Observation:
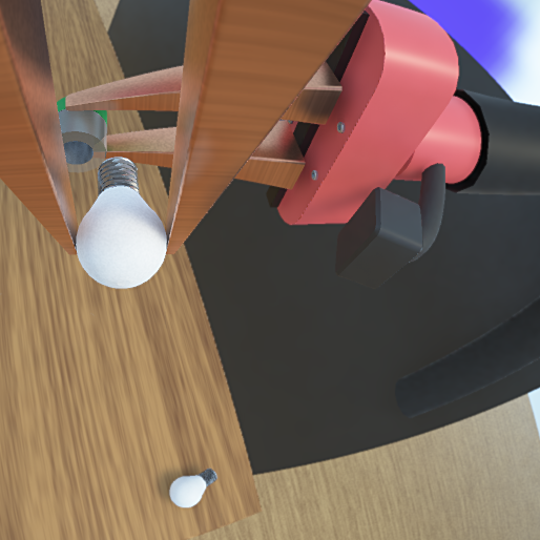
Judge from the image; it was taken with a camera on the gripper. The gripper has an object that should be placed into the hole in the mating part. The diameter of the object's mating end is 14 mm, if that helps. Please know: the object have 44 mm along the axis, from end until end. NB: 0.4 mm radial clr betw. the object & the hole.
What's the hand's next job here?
Swing the object's rear end 3.4° away from the camera, pivoting on its leading end. Move the object 16.0 mm left and 18.3 mm away from the camera. Then push it straight in.
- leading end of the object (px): [117, 169]
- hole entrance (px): [75, 153]
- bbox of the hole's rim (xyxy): [58, 140, 93, 164]
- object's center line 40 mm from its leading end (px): [122, 269]
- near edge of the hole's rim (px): [75, 140]
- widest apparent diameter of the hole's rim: 35 px
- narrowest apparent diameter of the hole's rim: 24 px
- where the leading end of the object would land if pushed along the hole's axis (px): [117, 122]
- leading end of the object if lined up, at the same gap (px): [72, 199]
